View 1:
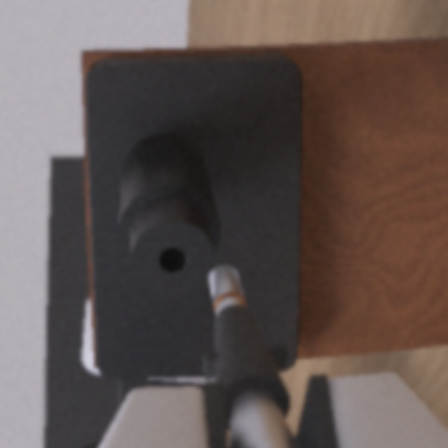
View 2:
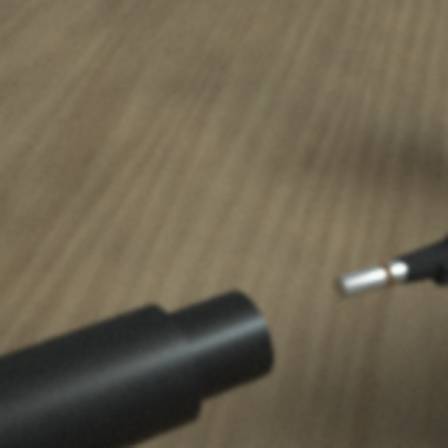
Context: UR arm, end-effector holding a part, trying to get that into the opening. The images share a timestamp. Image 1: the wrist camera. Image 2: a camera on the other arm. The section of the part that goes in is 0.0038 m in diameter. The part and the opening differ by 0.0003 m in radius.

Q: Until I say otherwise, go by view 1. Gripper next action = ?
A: Tilt the part's rear end 4° to the near side, pivoting on its tip. Shift the part 6.7 mm left and 5.5 mm to the far side. Then guide it straight in.
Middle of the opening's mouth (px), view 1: (172, 260)
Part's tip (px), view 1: (223, 277)
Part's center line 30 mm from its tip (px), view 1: (253, 405)
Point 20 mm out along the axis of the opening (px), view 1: (178, 314)
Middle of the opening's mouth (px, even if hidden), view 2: (247, 333)
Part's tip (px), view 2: (339, 288)
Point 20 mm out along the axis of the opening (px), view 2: (360, 290)
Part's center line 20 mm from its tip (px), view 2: (440, 259)
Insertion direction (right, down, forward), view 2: [-0.89, 0.27, -0.36]
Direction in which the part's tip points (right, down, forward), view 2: [-0.92, 0.21, -0.32]
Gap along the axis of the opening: 22.3 mm
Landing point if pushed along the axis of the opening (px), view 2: (221, 332)
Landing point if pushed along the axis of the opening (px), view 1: (210, 221)
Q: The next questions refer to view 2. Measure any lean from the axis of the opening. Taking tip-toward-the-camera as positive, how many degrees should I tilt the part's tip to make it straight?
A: 2 degrees
